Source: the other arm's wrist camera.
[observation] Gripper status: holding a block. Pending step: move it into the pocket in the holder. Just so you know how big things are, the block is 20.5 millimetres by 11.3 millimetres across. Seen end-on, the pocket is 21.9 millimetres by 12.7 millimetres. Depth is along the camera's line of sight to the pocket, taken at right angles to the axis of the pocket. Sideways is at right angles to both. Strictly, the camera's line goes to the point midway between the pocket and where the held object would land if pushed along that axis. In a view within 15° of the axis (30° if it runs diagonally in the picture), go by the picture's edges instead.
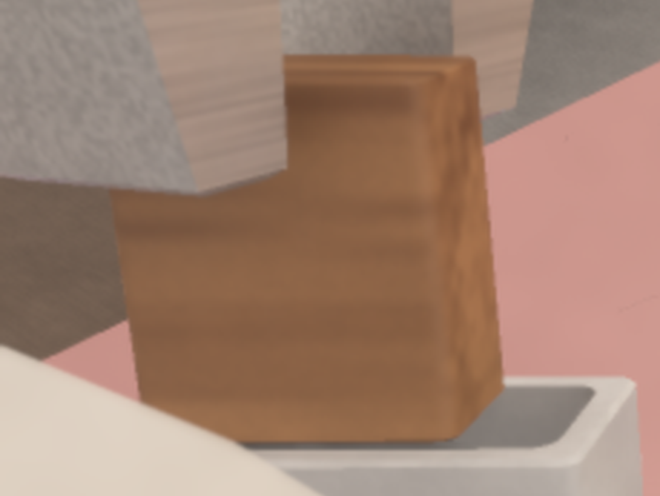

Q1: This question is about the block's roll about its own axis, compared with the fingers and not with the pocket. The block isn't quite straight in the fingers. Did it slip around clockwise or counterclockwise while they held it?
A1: It slipped around counterclockwise, 18.4 degrees.
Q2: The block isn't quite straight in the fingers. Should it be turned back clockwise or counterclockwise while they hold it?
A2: It should be turned back clockwise, 18.4 degrees.
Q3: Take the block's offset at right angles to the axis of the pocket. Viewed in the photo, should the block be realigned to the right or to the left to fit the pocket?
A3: Right
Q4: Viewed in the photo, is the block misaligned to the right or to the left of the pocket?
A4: Left
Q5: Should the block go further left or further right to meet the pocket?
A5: right
